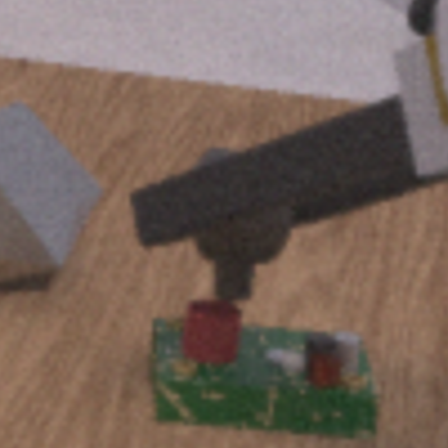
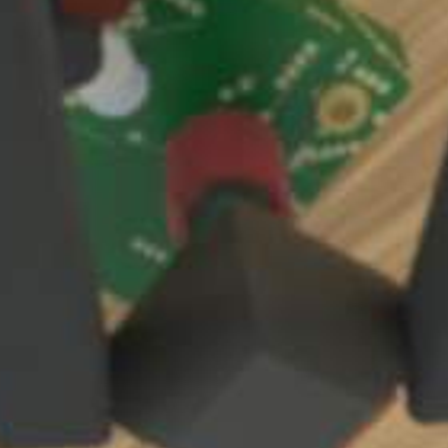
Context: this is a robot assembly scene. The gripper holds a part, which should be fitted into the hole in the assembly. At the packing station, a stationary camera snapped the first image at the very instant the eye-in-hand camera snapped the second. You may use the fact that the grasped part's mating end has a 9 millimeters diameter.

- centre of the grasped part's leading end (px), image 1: (232, 295)
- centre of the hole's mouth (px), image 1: (214, 307)
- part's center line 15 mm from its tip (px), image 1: (237, 230)
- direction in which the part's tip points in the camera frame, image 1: [-0.03, 0.91, 0.41]
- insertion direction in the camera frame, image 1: [-0.08, 0.91, 0.40]
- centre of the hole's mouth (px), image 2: (231, 222)
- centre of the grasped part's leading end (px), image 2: (227, 214)
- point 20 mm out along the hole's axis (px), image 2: (249, 349)
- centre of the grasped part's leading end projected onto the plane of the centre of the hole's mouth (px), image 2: (223, 189)
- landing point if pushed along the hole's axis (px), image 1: (229, 313)

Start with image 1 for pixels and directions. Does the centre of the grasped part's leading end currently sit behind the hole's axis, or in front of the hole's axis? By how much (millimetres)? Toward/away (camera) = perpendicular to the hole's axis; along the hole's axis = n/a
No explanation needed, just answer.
in front, 2.5 mm

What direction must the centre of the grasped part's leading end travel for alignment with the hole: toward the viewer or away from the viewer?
away

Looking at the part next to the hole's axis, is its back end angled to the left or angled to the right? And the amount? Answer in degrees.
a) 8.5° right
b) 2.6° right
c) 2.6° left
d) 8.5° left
c

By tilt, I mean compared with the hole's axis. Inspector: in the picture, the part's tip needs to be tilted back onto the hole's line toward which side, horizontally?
Left
